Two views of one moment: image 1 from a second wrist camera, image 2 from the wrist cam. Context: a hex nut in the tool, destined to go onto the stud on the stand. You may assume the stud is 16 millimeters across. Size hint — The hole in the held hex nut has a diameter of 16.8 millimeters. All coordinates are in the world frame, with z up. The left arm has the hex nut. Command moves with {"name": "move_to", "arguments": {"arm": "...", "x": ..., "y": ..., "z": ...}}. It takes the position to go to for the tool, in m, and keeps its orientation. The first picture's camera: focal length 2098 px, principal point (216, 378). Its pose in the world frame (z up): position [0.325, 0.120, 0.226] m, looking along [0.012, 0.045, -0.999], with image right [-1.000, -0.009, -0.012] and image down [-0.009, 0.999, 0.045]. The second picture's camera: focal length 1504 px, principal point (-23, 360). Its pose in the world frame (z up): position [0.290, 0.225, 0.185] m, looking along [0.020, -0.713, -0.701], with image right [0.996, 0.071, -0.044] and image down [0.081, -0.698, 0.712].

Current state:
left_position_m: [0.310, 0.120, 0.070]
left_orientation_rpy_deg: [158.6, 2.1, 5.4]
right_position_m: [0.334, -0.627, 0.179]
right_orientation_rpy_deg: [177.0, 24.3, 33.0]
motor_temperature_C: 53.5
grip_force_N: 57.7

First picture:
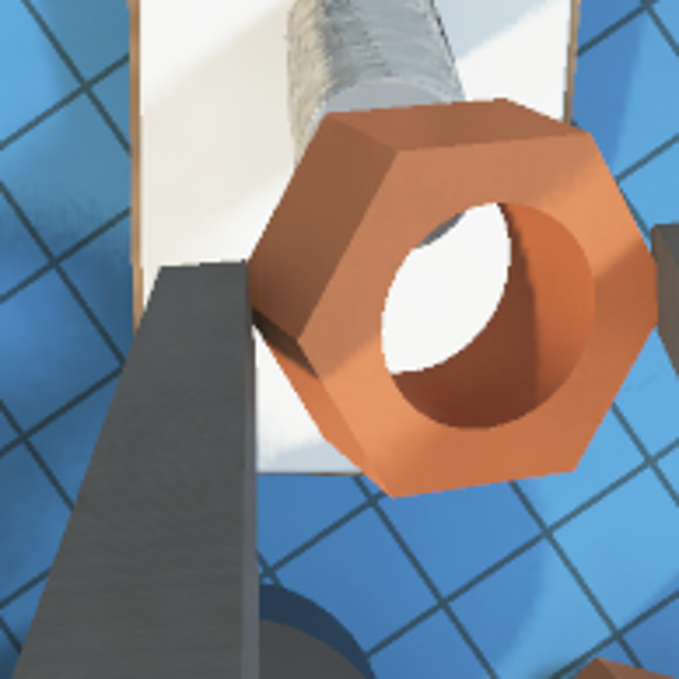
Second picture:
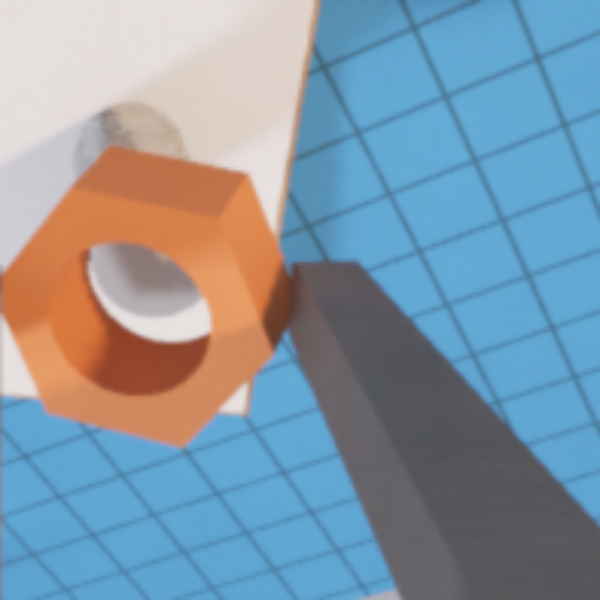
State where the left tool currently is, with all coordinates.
[0.310, 0.120, 0.070]

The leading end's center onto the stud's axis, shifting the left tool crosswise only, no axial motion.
{"name": "move_to", "arguments": {"arm": "left", "x": 0.311, "y": 0.117, "z": 0.071}}

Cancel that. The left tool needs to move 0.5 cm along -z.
{"name": "move_to", "arguments": {"arm": "left", "x": 0.310, "y": 0.120, "z": 0.065}}
